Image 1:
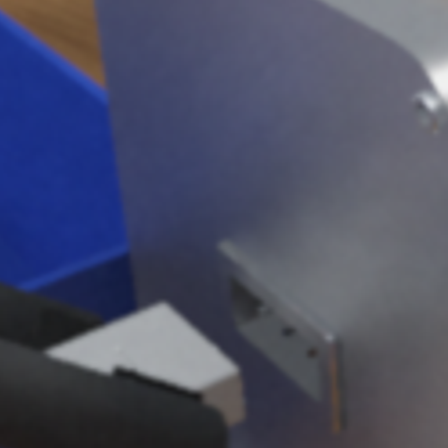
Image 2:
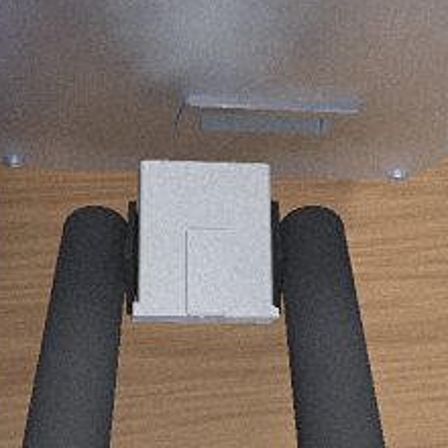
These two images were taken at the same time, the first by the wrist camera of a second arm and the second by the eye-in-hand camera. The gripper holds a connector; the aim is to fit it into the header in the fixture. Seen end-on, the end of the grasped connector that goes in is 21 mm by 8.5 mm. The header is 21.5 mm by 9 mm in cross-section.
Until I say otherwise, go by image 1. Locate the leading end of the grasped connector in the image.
(204, 359)
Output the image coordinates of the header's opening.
(274, 337)
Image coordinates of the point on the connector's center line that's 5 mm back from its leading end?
(172, 373)
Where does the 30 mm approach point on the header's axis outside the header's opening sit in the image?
(69, 425)
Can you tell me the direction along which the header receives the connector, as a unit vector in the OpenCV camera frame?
[0.82, -0.41, 0.39]
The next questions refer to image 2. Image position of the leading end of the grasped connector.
(203, 167)
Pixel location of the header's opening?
(265, 124)
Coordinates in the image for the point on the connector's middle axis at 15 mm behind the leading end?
(203, 258)
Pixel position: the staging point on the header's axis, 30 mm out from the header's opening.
(269, 311)
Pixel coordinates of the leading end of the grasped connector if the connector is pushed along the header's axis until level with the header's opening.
(203, 132)
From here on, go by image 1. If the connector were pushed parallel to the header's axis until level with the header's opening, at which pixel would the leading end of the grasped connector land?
(241, 343)
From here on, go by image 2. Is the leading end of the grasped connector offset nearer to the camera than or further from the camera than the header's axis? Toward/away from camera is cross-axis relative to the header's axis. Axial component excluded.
further
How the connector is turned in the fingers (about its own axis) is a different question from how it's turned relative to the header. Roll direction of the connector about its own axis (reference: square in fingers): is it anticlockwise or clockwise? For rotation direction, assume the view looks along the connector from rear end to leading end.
clockwise
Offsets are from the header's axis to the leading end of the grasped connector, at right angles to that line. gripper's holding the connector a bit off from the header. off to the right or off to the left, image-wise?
to the left
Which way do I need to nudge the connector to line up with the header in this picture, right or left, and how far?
Right, 10 mm
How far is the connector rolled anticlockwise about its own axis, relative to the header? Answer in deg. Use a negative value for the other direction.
2
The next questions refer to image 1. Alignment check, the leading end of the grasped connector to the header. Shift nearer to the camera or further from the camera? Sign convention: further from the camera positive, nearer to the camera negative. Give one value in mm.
-11
